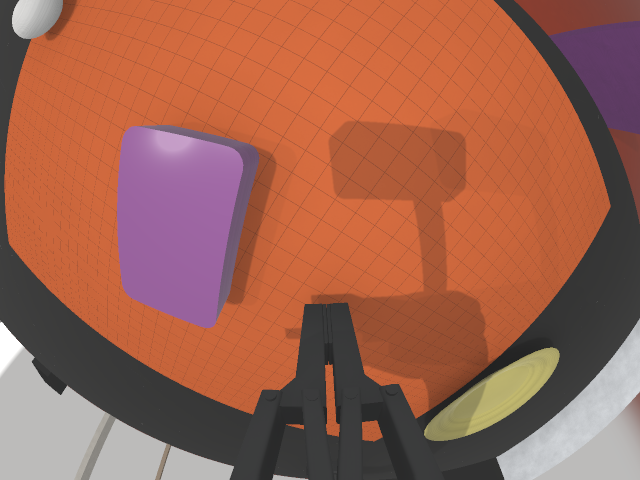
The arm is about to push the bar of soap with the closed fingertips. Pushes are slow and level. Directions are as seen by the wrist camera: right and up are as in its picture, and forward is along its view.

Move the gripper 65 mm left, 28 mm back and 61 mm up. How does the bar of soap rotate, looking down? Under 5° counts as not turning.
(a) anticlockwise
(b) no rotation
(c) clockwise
a

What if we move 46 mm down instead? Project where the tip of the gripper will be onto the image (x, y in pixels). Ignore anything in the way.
(325, 384)
